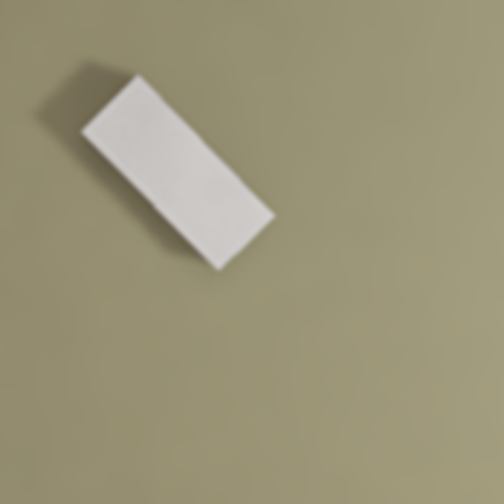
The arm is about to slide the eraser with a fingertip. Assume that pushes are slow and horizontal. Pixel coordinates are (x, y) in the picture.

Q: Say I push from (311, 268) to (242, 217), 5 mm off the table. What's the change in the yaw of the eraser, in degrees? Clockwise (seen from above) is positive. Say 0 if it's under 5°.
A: 0
